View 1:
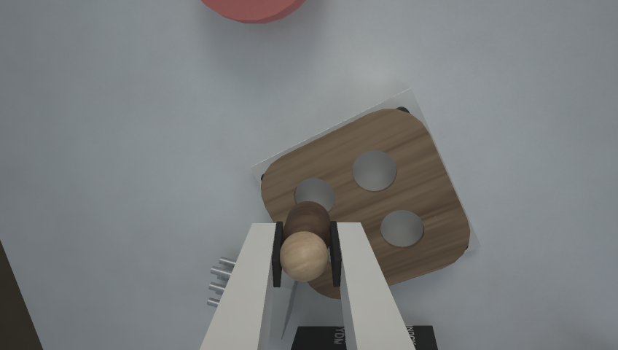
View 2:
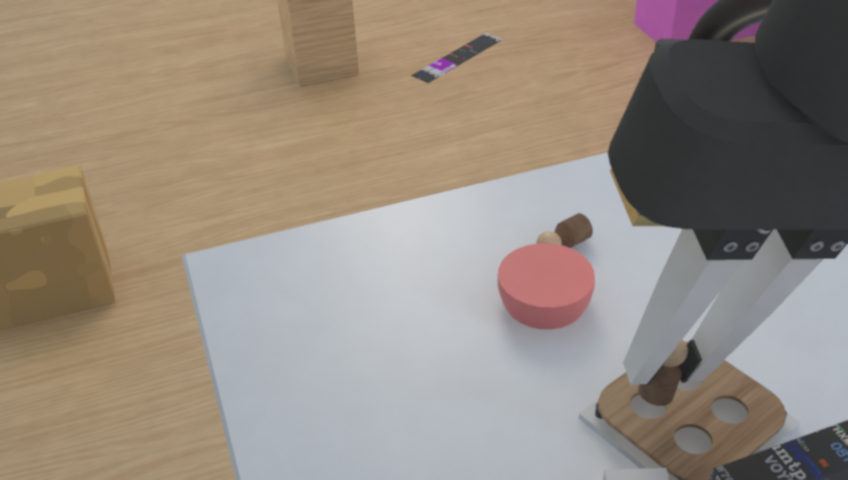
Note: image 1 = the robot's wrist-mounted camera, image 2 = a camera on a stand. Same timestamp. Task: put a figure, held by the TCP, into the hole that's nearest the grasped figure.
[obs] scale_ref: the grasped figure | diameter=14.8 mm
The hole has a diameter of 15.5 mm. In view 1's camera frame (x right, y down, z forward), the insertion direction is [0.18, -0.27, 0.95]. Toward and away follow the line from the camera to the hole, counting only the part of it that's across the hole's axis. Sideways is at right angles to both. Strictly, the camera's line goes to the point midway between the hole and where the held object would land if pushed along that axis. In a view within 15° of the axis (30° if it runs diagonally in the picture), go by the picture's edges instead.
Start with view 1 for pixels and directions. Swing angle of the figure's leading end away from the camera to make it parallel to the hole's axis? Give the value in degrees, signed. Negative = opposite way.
-4

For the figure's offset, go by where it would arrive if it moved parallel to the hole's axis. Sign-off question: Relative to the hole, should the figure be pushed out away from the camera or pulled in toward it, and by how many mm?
In toward the camera, 3.9 mm

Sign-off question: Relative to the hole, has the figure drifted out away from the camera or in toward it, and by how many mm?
Out away from the camera, 3.9 mm

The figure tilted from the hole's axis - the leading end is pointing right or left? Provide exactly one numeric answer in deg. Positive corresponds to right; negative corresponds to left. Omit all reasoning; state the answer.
-7

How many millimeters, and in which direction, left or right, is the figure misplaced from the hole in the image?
1.8 mm, right

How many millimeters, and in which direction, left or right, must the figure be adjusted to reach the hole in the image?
1.8 mm, left

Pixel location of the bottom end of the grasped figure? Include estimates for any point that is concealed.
[308, 221]

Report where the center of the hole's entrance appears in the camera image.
[314, 197]

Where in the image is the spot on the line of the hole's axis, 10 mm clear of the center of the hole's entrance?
[309, 207]

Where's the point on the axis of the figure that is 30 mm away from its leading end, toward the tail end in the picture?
[302, 265]

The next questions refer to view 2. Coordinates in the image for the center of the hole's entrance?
[648, 404]

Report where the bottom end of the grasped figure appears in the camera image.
[655, 393]

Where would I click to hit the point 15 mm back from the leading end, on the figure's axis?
[664, 368]

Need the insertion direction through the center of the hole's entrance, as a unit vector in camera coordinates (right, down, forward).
[0.04, 0.77, 0.64]

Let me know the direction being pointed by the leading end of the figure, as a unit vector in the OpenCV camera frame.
[-0.09, 0.80, 0.59]

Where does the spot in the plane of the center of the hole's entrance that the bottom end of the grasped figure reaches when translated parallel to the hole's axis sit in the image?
[652, 412]

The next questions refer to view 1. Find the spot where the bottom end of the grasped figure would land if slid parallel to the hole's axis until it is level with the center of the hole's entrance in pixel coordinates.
[314, 208]
